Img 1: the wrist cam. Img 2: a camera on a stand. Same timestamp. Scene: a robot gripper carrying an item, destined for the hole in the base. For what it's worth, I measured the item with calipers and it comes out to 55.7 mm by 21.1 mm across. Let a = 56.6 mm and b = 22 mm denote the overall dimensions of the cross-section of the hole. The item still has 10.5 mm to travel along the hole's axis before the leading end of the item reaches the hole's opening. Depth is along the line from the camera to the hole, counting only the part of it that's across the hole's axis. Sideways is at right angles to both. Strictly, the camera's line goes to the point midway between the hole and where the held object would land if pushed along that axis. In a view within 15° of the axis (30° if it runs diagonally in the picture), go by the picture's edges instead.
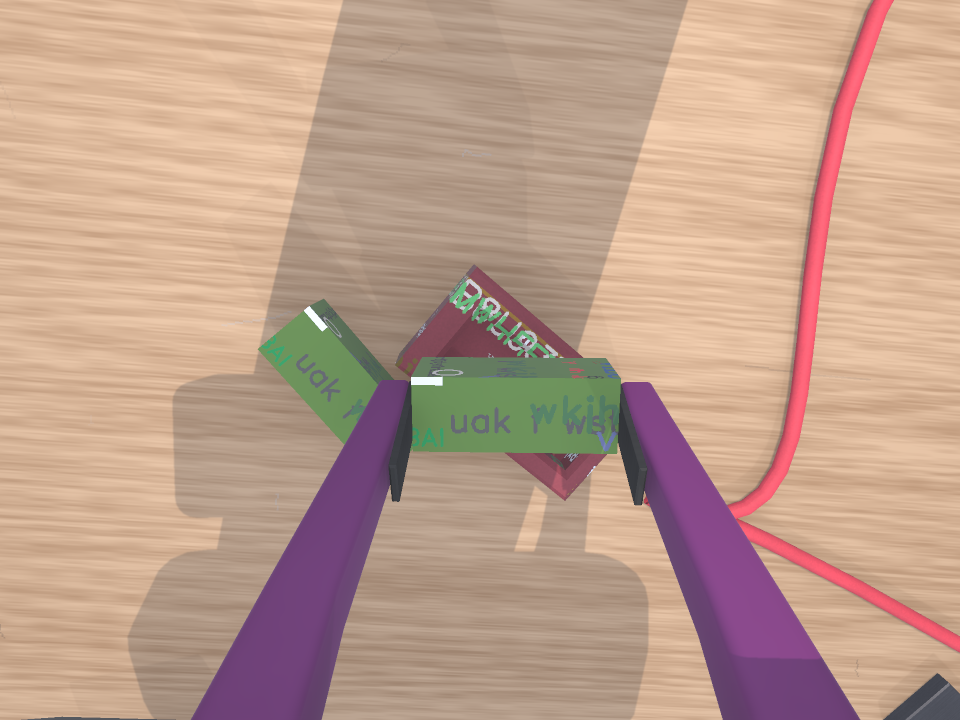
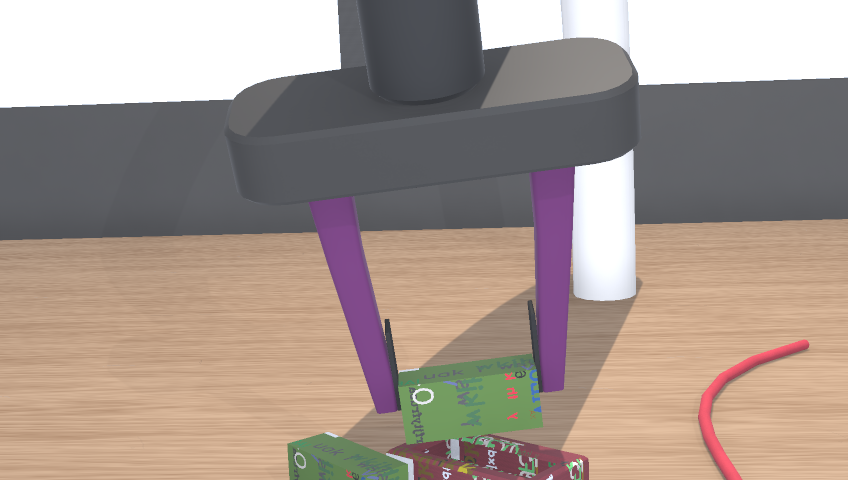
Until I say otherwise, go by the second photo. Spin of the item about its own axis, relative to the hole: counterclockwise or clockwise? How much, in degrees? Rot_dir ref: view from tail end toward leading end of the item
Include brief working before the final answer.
Across its leading end, its midline runs from (406, 435) to (540, 418)
Matched to the hole, that would run from (422, 417) to (528, 436)
So it's rolled about 40° counterclockwise
=> counterclockwise, 40 degrees
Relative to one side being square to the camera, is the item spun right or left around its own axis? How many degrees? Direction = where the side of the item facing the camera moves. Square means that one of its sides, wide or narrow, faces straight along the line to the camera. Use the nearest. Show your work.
Across its leading end, its midline runs from (406, 435) to (540, 418)
Square to the camera, that would run from (406, 435) to (540, 417)
So it's rolled about 0°
=> 0 degrees
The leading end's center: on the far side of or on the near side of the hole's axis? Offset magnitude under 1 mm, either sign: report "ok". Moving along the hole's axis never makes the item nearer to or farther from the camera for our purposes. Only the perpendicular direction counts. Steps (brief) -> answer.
The second photo: leading end at (473, 426), hole at (486, 453)
The first photo: leading end at (513, 391), hole at (524, 395)
Let g be the gap along the axis, d the offset away from the second photo's camera, and s the offset to the right in the second photo
s ≈ -5.0 mm
In the second photo it looks 11.2 mm out along the axis: 0.94 g + 0.34 d = 11.2
In the first photo it looks -2.7 mm out along the axis: 0.27 g - 0.84 d + 0.47 s = -2.7
Solving: g = 10.5 mm, d = 3.8 mm
=> far side
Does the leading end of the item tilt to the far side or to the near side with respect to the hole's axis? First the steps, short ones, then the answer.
If it were straight, the item would be seen about 71° from end-on
It's seen about 69° from end-on
Its tail end leans 71 - 69 = 2° to the near side, so its leading end points to the far side
=> far side
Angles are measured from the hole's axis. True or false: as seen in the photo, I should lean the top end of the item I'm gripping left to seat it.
False
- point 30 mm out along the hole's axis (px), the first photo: (538, 421)
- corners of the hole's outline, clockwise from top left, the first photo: (480, 313), (610, 423), (566, 472), (435, 366)
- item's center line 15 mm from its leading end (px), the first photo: (514, 405)
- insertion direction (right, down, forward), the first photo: [-0.06, -0.19, 0.98]
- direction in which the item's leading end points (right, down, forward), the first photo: [0.03, -0.22, 0.97]
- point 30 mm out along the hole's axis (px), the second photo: (484, 383)
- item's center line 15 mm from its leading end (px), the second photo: (469, 392)
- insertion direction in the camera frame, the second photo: [0.04, 0.98, 0.18]
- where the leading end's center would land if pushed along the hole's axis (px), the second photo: (474, 451)
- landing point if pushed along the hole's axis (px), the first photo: (509, 383)
